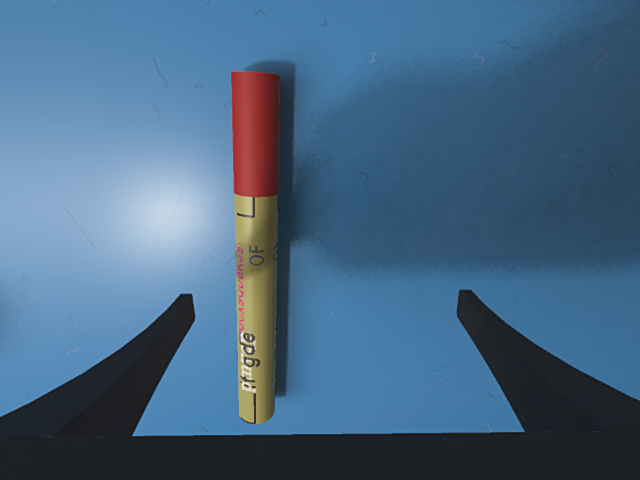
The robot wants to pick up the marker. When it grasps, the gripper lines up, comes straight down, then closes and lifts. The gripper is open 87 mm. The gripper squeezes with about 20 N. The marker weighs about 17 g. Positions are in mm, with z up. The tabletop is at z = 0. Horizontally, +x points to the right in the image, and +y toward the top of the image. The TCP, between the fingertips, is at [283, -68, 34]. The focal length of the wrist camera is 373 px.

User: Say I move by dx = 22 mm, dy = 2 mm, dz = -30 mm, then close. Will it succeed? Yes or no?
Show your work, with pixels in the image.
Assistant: Open fingertips: [271, 264] and [487, 261]
Their height above the table: 4 mm
Way in: a finger hits the marker at [259, 267].
Answer: No

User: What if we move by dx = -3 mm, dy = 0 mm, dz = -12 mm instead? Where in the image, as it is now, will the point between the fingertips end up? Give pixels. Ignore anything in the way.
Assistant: [317, 287]

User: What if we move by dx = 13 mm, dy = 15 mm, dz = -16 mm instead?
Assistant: [362, 244]
